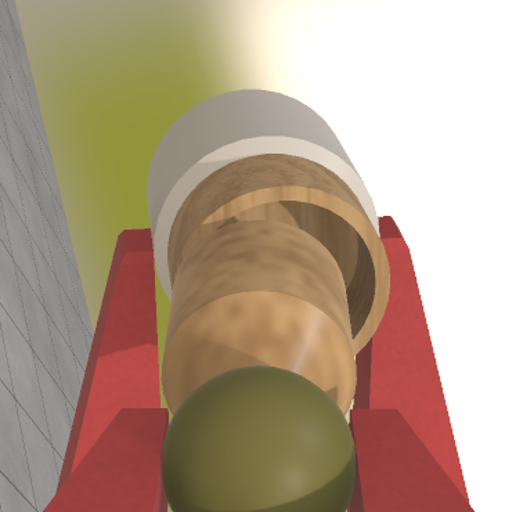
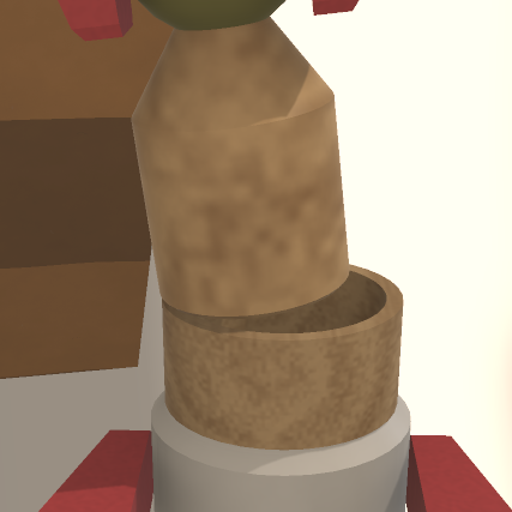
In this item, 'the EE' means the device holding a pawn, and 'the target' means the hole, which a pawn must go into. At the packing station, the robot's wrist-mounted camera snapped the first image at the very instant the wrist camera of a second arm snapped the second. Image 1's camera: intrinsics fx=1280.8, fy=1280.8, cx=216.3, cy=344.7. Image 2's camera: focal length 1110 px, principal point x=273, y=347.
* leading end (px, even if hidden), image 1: x=258, y=298
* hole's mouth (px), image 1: x=282, y=290
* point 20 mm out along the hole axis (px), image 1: x=310, y=373
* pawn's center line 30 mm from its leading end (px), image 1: x=258, y=446
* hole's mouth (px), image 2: x=282, y=294
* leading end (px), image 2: x=254, y=282
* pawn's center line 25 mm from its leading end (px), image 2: x=222, y=26
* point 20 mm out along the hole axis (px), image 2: x=285, y=92
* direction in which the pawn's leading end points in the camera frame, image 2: [0.11, 0.90, 0.41]
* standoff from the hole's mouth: 1.3 mm
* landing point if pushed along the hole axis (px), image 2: x=254, y=294
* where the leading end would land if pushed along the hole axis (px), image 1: x=257, y=293

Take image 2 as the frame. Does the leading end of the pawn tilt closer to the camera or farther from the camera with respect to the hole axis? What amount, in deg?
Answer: farther, 2°

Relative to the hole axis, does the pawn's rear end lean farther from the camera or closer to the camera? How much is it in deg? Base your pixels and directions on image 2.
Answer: closer, 2°

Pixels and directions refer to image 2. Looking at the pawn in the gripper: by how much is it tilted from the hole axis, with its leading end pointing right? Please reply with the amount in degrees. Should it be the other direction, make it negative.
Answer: 7
